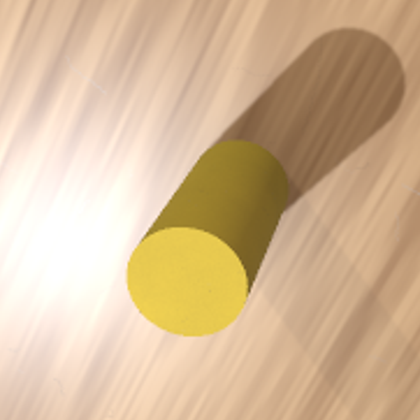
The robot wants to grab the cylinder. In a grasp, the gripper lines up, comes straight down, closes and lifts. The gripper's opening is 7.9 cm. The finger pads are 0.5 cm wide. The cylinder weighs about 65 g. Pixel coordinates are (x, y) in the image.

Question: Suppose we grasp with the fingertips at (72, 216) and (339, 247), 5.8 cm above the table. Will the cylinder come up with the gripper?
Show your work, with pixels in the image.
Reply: Way in: clear.
The fingers overlap it by 2.3 cm from their tips.
Width at the pads: 3.2 cm
Once gripped, the pads press on it about 15° from head-on.
Weight: about 65 g
Center of mass: (216, 229), 0.6 cm horizontally from the middle of where it's gripped
The pads can hold that.
Answer: Yes.
